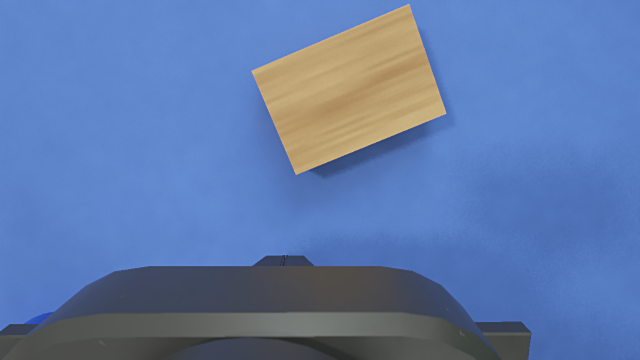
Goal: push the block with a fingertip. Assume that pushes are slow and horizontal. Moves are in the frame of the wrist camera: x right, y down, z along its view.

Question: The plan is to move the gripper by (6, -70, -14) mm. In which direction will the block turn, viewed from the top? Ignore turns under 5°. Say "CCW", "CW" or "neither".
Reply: CW

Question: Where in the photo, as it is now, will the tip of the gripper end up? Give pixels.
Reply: (296, 88)

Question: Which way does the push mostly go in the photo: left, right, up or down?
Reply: up
